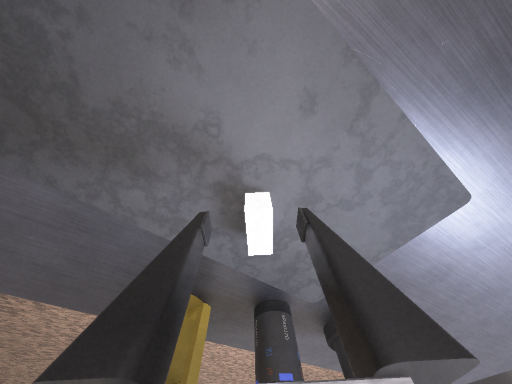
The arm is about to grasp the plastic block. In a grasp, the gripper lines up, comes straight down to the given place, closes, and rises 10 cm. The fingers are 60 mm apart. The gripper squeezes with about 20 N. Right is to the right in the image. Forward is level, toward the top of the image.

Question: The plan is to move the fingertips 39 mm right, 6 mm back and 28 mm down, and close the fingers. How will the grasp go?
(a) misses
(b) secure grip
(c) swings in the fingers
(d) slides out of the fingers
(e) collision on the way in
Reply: e
